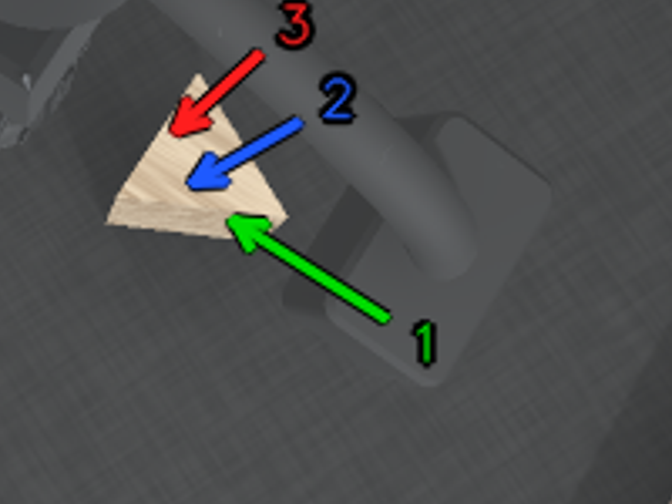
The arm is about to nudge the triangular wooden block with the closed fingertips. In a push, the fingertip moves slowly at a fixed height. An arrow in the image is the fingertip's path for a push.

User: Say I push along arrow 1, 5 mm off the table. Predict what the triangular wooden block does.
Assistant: It slides along with almost no turn.
